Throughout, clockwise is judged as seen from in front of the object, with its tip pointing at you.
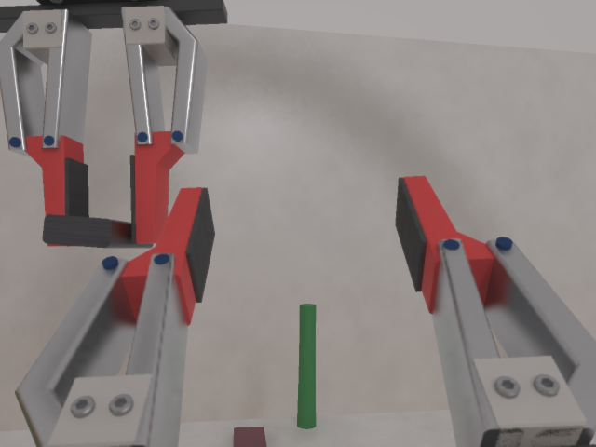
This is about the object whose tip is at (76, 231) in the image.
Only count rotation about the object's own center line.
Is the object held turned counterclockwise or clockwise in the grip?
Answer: Clockwise
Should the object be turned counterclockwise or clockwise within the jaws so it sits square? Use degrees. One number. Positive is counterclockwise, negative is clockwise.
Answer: +6
